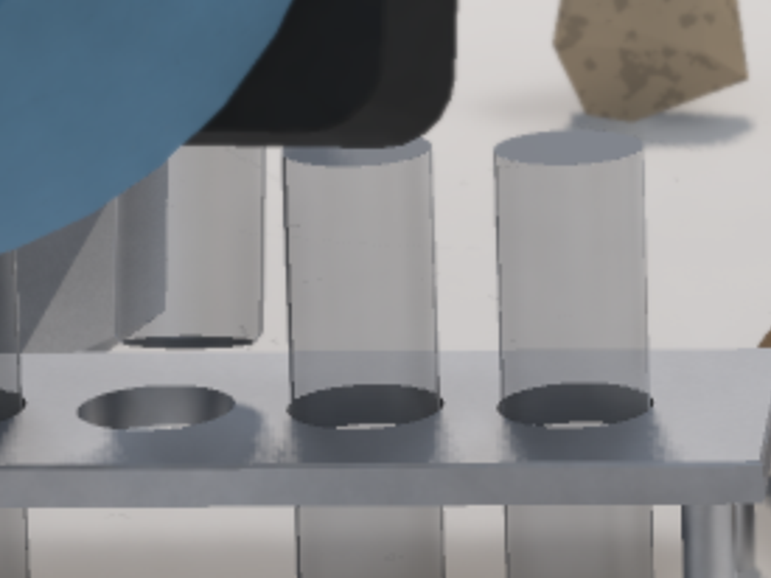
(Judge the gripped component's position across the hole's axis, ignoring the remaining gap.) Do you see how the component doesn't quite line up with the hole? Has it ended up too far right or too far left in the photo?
It's ended up too far right.
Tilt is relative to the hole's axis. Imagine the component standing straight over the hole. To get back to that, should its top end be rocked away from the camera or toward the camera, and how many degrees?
Toward the camera, 10 degrees.
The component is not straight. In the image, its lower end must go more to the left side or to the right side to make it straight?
right
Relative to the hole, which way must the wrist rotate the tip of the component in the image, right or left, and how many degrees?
Right, 3 degrees
